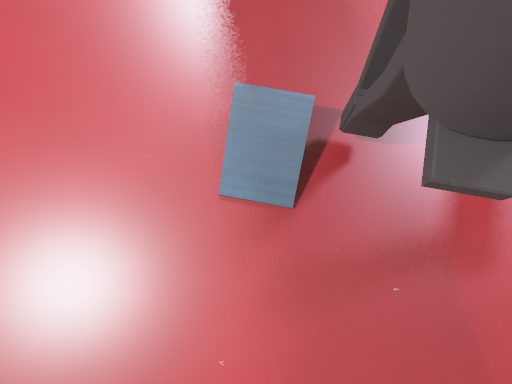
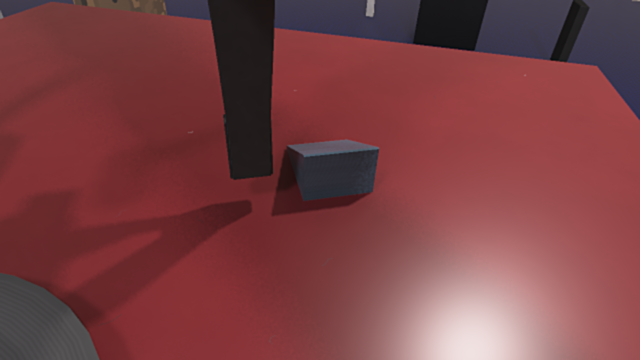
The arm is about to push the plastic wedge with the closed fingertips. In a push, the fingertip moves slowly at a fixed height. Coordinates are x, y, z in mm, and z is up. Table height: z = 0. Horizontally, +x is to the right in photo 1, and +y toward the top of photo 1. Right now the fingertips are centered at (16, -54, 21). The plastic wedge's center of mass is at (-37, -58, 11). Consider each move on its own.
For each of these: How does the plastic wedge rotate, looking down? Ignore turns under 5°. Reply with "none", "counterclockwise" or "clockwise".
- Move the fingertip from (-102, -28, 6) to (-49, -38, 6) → clockwise
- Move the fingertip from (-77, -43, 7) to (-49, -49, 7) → clockwise
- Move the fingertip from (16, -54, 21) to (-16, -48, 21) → counterclockwise
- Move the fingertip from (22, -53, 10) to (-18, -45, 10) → counterclockwise
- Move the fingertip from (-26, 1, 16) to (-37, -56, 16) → none
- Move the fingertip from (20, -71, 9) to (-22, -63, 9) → none
